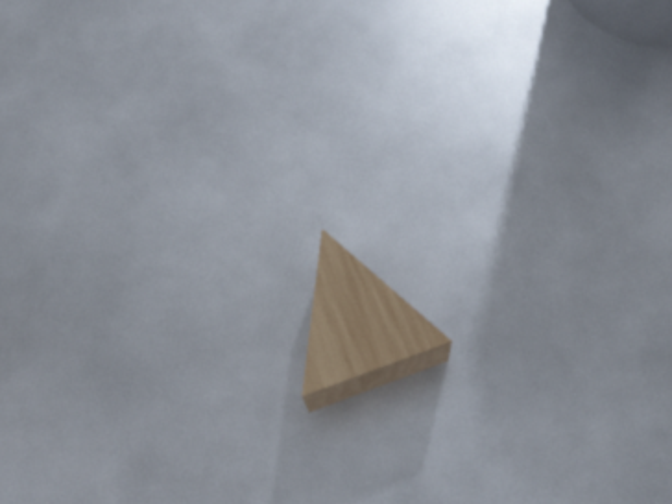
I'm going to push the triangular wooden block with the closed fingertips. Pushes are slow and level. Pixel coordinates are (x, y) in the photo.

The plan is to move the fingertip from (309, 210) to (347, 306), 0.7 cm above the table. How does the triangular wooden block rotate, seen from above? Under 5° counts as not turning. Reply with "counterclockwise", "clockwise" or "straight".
straight
